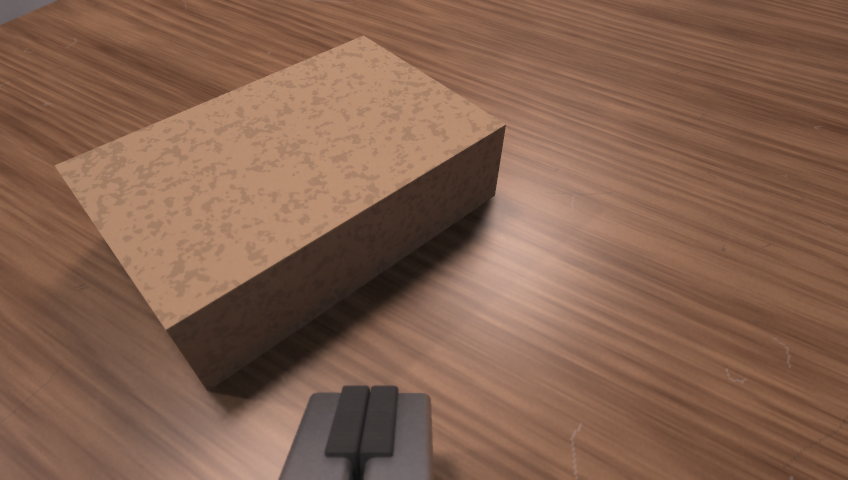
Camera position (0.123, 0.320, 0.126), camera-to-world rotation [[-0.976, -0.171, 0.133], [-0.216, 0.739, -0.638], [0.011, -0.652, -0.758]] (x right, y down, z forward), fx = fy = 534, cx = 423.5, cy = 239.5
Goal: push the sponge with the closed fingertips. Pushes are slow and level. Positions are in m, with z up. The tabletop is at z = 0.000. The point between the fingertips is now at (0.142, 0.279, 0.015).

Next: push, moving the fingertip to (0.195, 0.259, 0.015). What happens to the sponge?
It slides, and turns clockwise by about 20° (seen from above).
